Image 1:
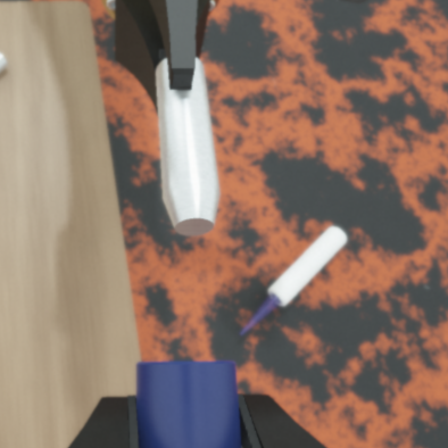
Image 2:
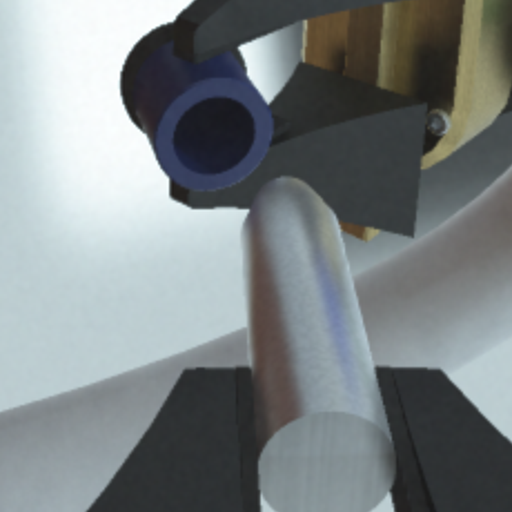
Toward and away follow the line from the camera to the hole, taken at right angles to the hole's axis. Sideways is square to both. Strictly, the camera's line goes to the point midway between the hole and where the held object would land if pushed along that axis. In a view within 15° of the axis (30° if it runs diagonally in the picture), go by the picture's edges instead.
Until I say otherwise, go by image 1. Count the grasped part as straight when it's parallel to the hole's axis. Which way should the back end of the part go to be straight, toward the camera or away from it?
Toward the camera, by 14°.
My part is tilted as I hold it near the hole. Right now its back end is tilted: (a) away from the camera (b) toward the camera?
a
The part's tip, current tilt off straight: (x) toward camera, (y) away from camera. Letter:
x
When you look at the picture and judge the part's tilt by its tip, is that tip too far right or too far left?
The tip is too far right.
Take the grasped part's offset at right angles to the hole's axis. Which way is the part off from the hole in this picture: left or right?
right
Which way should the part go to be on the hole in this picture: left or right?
left
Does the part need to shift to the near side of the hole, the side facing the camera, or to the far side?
far
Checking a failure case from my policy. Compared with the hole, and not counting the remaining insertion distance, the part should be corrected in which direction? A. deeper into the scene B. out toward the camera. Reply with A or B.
A
